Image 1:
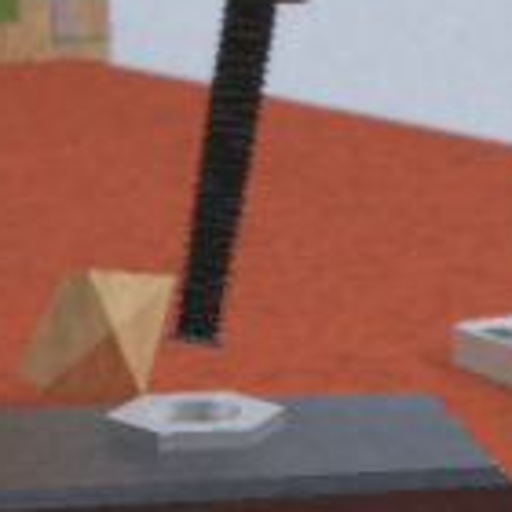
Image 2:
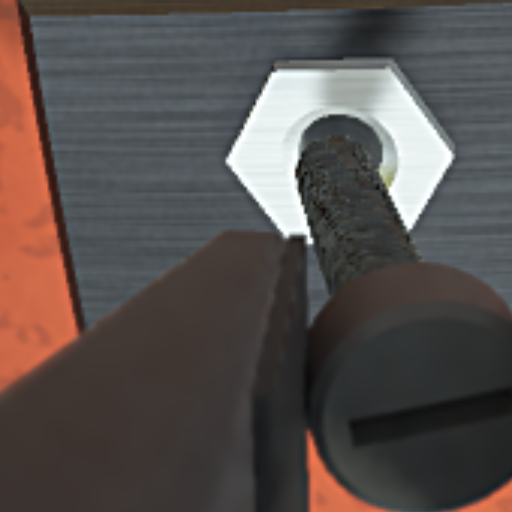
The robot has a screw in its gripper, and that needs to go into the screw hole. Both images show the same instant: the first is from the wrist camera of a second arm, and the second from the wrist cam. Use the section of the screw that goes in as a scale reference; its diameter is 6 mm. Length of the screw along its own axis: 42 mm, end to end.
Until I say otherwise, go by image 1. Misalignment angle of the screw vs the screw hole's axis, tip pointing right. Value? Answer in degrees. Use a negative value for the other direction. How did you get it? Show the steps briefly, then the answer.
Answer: Tip at (194, 343)
30 mm back along its center line: (244, 47)
If it were straight, that would be at (189, 41)
The difference has a component of 55.7 px right
At about 10.16 px/mm, that's 55.7 / 10.16 = 5.5 mm
Its back end leans asin(5.5 / 30) = 11° that way, so its tip points left
Answer: -11
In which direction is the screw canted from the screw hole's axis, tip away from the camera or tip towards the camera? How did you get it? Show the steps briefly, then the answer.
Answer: If it were straight, the screw would be seen about 78° from end-on
It's seen about 91° from end-on
Its back end leans 91 - 78 = 13° away from the camera, so its tip points towards the camera
Answer: towards
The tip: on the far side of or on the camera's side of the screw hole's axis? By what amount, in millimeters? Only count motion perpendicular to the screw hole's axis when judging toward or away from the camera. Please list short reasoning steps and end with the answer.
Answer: Image 1: tip at (194, 343), screw hole at (195, 411)
Image 2: tip at (333, 172), screw hole at (339, 159)
Let g be the gap along the axis, d the offset away from image 1's camera, and s the offset to the right in image 1
s ≈ 0.1 mm
In image 1 it looks 6.8 mm out along the axis: 0.97 g + 0.24 d = 6.8
In image 2 it looks 1.0 mm out along the axis: 0.49 g - 0.87 d - 0.1 s = 1.0
Solving: g = 6.4 mm, d = 2.4 mm
Answer: 2.4 mm to the far side
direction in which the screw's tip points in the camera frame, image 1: [-0.17, 0.99, 0.03]
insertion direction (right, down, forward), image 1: [0.00, 0.96, 0.28]
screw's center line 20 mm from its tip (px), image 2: (370, 262)
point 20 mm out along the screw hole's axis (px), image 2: (314, 301)
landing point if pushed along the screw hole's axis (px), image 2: (341, 132)
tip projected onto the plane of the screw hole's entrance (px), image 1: (195, 405)
